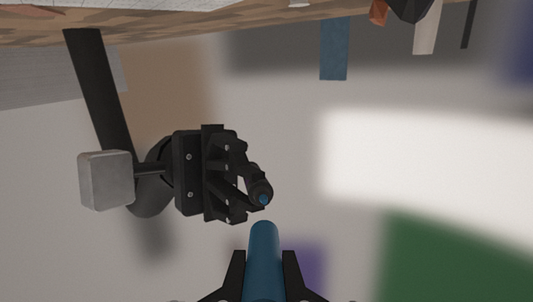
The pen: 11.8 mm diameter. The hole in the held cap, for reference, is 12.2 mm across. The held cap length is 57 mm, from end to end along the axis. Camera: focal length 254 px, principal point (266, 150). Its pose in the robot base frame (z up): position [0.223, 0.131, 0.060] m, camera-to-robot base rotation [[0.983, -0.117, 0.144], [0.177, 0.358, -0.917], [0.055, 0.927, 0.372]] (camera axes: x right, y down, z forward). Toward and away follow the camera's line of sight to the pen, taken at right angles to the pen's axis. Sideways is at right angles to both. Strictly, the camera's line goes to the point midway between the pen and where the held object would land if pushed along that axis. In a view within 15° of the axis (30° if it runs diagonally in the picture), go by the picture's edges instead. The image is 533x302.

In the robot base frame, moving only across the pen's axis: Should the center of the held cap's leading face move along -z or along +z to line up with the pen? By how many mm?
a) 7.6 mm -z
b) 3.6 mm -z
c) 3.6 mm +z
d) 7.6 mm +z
a
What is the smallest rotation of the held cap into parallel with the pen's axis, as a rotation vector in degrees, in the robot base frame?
[0, -2, -9]
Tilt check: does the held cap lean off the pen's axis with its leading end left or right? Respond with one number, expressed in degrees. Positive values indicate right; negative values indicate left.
+9
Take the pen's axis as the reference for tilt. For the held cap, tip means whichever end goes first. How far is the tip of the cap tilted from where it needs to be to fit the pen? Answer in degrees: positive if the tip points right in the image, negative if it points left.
+9°
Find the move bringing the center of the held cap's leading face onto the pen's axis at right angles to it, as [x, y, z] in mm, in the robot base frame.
[4.9, -1.7, -7.6]
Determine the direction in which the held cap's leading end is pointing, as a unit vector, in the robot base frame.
[0.16, -0.96, 0.23]
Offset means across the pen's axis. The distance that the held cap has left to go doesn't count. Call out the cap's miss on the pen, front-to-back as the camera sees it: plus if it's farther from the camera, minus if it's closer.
+6.3 mm
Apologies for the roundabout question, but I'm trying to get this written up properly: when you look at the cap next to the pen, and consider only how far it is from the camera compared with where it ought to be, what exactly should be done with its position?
Move it closer to the camera
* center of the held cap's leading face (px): (264, 233)
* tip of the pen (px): (264, 202)
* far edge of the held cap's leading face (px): (269, 245)
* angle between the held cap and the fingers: 9°
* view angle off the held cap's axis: 27°
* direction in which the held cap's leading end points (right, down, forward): [-0.01, -0.15, 0.99]
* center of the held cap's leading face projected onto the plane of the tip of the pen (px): (258, 215)
